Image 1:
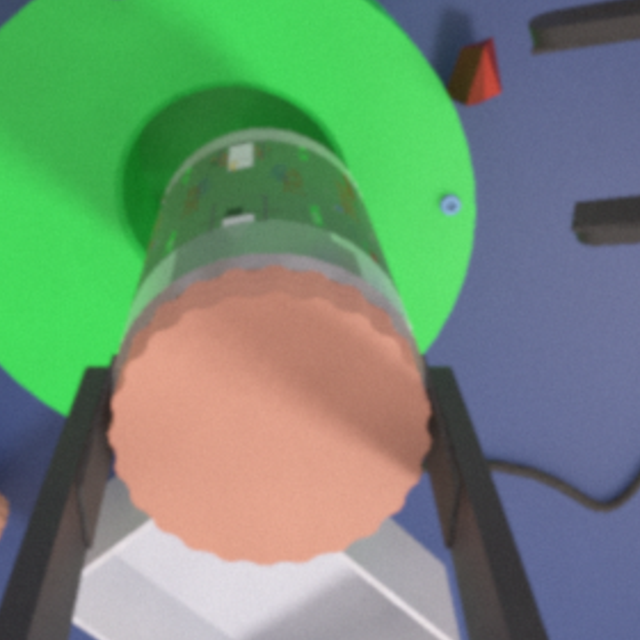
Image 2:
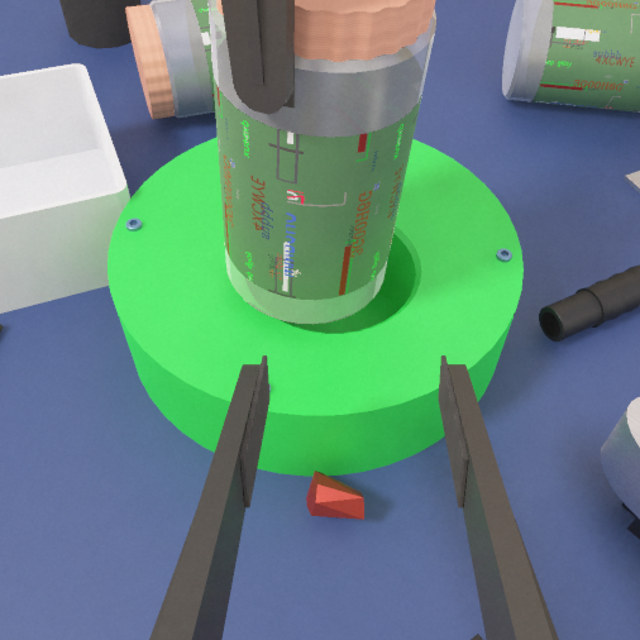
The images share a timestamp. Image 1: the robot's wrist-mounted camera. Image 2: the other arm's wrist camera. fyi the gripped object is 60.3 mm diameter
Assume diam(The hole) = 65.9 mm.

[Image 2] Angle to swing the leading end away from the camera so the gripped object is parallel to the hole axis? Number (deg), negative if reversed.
-2
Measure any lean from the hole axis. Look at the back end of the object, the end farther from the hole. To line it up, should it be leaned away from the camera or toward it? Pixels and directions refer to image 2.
Away
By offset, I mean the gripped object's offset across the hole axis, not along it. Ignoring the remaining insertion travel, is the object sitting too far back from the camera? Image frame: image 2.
No.
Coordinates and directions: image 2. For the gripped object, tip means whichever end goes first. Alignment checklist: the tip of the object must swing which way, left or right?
right
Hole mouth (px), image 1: (232, 196)
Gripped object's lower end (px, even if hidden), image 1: (262, 228)
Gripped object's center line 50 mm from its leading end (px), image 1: (265, 295)
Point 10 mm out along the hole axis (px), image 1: (230, 208)
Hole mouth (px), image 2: (333, 264)
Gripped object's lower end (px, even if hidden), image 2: (306, 264)
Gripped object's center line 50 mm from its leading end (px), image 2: (313, 160)
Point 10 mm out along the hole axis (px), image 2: (333, 246)
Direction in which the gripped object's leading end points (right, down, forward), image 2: [-0.10, 0.58, 0.81]
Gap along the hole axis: 6 mm
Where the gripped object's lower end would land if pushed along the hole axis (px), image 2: (306, 274)
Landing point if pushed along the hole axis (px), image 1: (262, 220)
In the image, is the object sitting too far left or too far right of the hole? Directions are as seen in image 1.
Right
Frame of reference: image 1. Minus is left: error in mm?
9 mm
